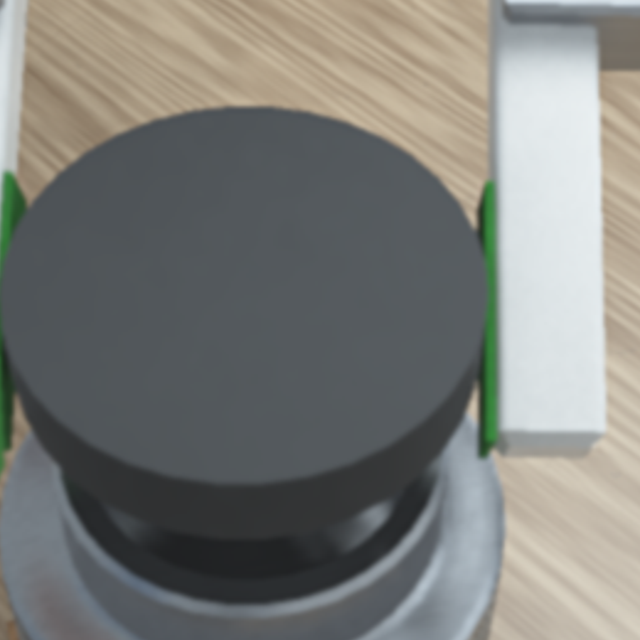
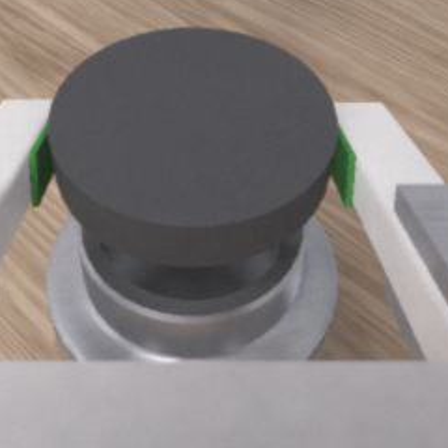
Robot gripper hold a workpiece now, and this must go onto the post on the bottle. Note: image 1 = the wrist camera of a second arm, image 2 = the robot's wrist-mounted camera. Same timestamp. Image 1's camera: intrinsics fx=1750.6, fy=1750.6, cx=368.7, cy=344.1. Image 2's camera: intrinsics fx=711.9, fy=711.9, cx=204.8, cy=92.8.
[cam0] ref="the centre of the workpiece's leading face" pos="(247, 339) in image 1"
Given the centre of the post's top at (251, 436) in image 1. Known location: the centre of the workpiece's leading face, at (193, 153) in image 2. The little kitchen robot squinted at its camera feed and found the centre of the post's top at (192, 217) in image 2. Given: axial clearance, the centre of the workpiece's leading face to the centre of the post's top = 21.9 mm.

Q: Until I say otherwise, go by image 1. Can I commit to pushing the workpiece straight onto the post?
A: Yes. It's lined up and straight, so push it straight on.

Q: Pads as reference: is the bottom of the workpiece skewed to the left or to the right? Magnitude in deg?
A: 0°
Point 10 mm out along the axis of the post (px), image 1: (249, 394)
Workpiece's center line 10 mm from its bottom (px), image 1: (245, 290)
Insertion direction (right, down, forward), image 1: [-0.03, 0.61, 0.79]
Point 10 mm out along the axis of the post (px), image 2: (192, 189)
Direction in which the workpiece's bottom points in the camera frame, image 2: [-0.02, 0.75, 0.66]
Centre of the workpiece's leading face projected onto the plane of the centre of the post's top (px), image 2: (192, 216)
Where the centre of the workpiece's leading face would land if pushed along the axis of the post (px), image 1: (251, 437)
